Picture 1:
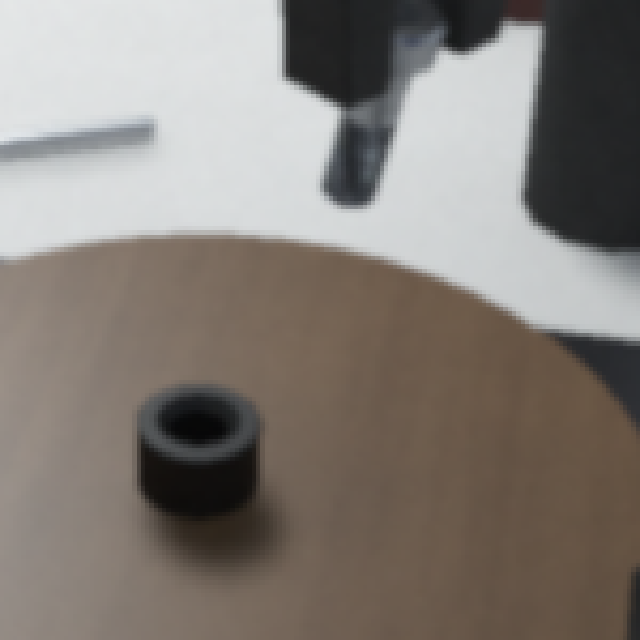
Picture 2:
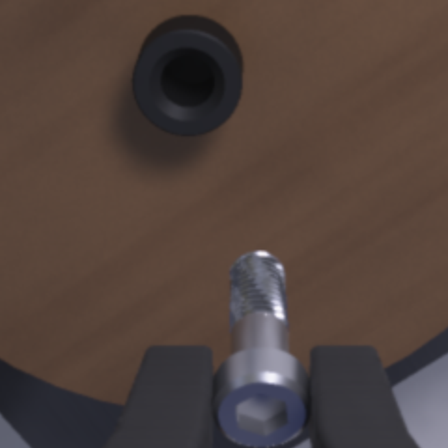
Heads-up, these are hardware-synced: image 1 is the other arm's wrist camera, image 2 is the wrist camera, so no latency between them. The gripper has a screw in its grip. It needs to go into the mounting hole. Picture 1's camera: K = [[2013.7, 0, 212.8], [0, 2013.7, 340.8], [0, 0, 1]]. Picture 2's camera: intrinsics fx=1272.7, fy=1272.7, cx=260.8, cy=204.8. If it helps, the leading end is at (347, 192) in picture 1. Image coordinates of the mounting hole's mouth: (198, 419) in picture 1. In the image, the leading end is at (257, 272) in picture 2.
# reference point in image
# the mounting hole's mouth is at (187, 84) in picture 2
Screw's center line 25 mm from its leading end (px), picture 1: (390, 43)
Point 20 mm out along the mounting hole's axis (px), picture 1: (200, 310)
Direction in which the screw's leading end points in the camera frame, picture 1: [-0.17, 0.71, 0.69]
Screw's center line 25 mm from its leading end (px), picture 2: (261, 388)
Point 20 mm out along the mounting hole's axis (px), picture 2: (180, 120)
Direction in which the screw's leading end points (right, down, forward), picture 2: [-0.02, -0.55, 0.84]
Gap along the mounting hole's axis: 42.5 mm
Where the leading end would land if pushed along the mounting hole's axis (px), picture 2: (257, 171)
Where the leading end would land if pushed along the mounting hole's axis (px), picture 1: (330, 435)

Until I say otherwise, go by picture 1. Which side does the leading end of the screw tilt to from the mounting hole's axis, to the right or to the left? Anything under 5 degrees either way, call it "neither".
Left

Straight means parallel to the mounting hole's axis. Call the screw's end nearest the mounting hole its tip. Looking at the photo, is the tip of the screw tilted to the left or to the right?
To the left.

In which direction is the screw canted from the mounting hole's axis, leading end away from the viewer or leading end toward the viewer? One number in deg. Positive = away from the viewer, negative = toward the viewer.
+7.4

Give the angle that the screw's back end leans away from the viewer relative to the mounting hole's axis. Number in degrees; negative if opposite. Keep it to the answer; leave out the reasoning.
-7.4

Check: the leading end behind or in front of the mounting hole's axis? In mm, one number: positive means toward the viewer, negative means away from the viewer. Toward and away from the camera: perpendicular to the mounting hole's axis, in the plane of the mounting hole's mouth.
+2.4

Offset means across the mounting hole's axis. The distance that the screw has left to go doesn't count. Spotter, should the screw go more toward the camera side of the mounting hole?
No
